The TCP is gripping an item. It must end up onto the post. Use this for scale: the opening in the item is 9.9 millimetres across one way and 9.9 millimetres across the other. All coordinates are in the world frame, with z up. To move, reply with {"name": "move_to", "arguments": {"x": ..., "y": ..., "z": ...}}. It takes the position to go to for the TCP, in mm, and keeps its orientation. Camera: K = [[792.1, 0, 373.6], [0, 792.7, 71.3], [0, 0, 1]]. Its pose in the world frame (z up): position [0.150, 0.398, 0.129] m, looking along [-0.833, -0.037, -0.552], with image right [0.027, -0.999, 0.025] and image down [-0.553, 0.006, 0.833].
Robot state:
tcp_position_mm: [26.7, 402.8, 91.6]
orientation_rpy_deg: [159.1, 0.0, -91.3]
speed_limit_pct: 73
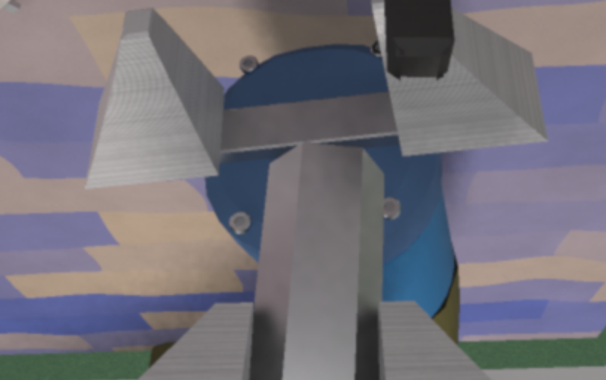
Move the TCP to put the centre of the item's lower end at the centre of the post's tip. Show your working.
Now at [26.7, 402.8, 91.6]
Move by [26.4, -14.4, -3.2]
x: 26.7 + 26.4 = 53.1
y: 402.8 - 14.4 = 388.4
z: 91.6 - 3.2 = 88.4
So: {"name": "move_to", "arguments": {"x": 53.1, "y": 388.4, "z": 88.4}}

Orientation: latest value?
[159.1, 0.0, -91.3]
